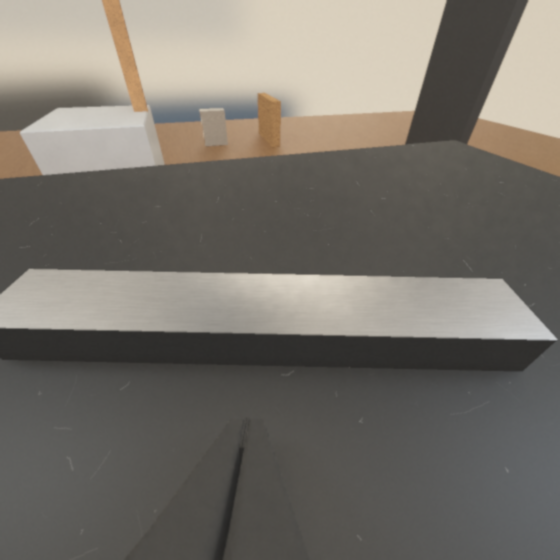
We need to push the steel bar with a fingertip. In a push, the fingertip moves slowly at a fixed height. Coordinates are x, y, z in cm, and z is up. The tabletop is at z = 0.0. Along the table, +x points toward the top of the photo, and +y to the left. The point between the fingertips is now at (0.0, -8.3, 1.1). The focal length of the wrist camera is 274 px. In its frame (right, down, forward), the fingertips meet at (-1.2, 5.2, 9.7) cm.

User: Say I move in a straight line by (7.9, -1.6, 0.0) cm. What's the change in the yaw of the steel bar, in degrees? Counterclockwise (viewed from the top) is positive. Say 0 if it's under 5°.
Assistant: 18
